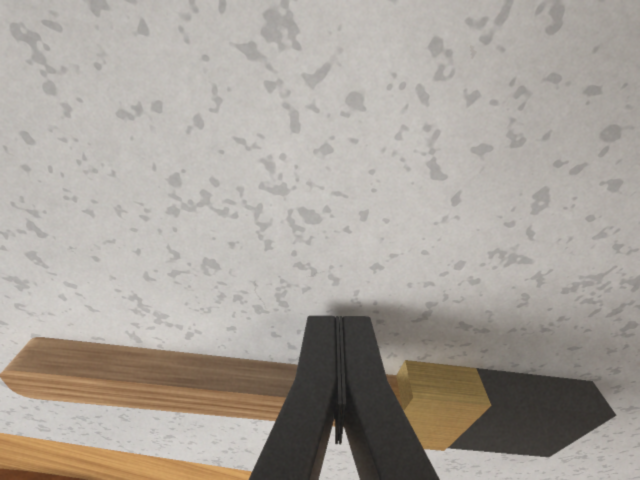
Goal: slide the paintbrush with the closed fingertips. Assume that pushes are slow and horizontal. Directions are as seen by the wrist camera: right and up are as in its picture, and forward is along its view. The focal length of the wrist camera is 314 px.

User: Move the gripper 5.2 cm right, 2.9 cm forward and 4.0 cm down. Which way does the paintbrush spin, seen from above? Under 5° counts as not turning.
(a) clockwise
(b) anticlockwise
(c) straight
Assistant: a
